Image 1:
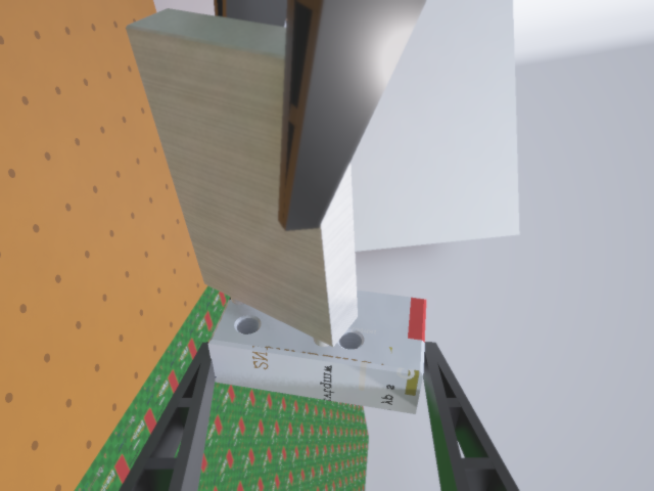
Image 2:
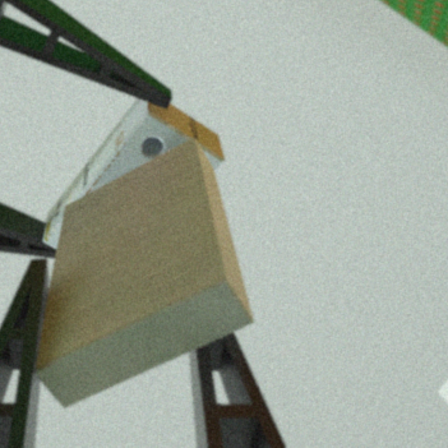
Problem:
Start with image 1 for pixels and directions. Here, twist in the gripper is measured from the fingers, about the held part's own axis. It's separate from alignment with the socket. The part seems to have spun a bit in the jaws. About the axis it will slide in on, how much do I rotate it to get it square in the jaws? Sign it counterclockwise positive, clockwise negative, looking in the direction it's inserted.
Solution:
-31°

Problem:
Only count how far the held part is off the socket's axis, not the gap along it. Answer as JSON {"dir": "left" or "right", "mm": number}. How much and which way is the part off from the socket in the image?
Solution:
{"dir": "left", "mm": 4.3}

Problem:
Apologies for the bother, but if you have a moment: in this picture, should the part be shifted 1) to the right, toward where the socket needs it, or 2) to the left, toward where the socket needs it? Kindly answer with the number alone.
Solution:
1

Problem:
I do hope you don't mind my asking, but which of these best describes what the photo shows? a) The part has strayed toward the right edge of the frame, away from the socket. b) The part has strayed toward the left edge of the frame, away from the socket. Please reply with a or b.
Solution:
b

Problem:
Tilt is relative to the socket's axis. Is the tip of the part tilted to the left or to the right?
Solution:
The tip is tilted to the right.

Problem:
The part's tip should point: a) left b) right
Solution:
a

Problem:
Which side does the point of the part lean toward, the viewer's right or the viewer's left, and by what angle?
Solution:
The viewer's right, 5°

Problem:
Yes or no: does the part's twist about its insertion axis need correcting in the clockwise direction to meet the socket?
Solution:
No

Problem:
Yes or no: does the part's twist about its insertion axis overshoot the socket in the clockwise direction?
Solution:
Yes

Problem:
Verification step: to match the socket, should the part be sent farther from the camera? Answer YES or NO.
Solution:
NO

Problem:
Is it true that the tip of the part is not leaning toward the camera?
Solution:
Yes

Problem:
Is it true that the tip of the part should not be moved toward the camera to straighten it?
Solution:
No
